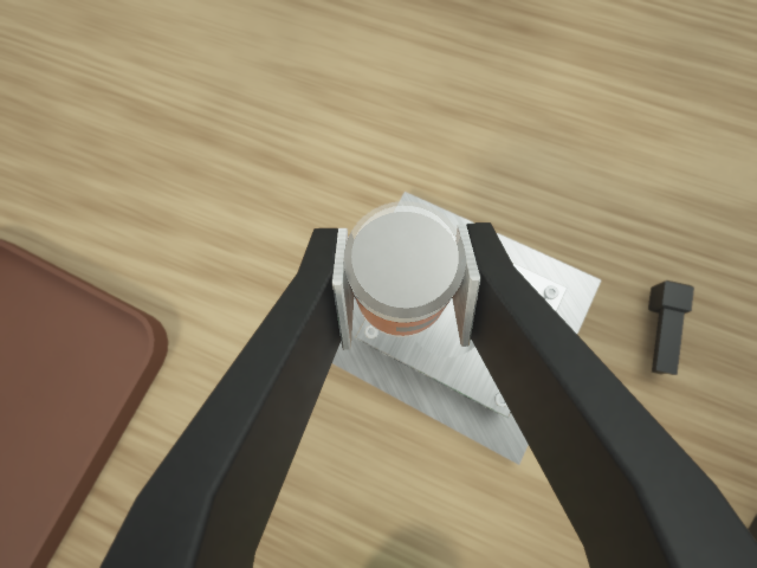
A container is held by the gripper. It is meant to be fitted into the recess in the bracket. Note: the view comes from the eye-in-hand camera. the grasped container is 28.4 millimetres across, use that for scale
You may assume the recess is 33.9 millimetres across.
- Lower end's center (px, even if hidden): [401, 293]
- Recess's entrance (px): [447, 317]
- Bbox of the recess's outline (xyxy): [408, 279, 486, 356]
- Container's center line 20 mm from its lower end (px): [402, 278]
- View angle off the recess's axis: 10°
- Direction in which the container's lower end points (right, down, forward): [0.03, 0.22, 0.98]
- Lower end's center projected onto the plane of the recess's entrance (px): [404, 318]
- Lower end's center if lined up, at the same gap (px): [459, 293]
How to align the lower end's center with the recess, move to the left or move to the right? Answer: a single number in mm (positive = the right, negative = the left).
19
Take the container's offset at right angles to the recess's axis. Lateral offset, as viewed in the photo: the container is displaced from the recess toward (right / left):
Left
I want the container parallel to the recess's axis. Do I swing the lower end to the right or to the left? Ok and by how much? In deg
3° right
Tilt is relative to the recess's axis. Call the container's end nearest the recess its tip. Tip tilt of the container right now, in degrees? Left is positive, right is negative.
+3°
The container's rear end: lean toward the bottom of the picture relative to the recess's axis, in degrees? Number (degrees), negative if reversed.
0
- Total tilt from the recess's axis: 3°
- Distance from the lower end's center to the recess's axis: 19 mm
